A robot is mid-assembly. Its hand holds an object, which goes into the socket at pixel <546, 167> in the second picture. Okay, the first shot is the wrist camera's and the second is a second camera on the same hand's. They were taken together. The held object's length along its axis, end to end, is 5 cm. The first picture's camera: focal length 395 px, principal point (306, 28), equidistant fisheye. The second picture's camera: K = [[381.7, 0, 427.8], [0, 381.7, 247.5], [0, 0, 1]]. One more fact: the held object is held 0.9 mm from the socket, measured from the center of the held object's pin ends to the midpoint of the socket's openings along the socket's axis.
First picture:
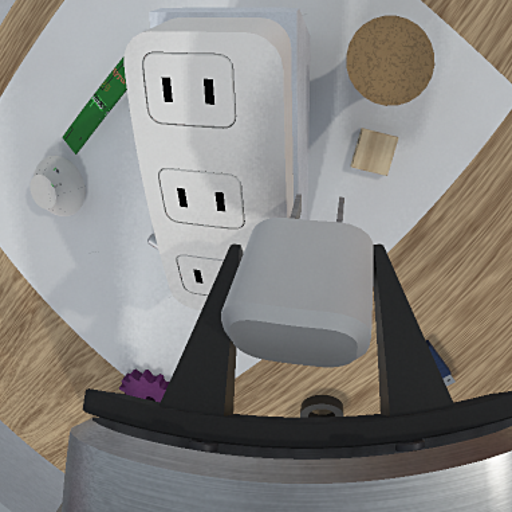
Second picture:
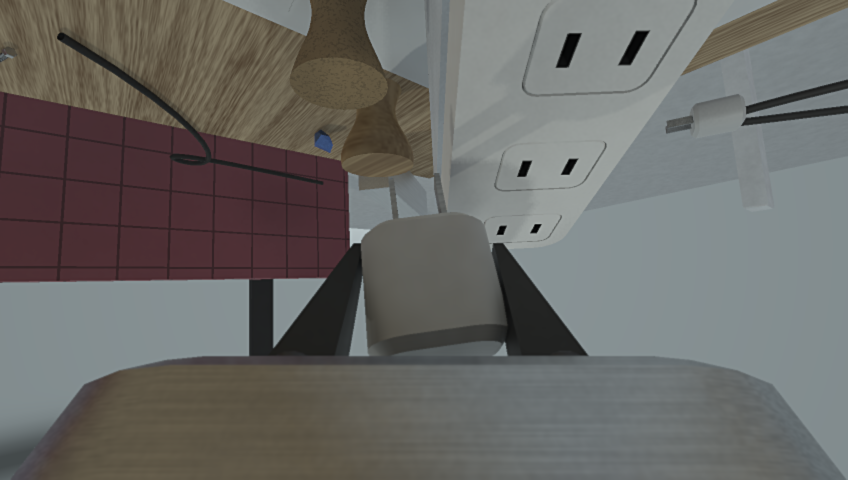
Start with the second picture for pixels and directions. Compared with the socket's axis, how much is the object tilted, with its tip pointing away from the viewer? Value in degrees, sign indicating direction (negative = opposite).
3
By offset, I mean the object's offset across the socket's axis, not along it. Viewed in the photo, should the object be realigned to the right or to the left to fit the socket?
Right
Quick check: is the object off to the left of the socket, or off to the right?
It's off to the left.
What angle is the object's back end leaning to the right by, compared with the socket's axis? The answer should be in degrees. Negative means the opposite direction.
6
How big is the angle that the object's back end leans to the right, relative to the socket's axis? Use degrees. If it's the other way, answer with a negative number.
6
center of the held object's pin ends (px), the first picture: (320, 202)
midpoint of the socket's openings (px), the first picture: (201, 199)
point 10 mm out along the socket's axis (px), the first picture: (191, 218)
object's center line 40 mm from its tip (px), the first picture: (299, 311)
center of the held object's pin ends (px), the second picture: (414, 181)
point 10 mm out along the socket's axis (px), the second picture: (553, 198)
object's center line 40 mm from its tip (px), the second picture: (435, 315)
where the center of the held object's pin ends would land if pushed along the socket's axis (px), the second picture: (414, 179)
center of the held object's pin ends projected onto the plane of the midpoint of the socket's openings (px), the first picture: (320, 201)
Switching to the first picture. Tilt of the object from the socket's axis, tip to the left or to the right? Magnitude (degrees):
right, 4°
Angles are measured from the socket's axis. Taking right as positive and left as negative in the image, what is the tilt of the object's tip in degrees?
4°
